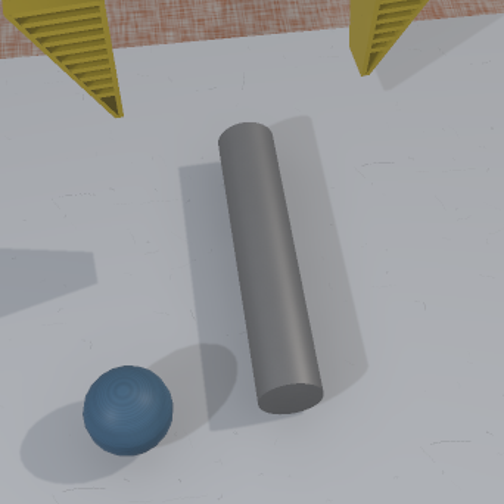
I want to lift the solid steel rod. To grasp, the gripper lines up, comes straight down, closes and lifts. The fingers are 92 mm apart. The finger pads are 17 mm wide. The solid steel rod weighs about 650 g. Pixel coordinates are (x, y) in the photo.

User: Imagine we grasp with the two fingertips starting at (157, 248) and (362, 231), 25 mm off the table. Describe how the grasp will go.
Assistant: It slips out of the fingers as they lift.
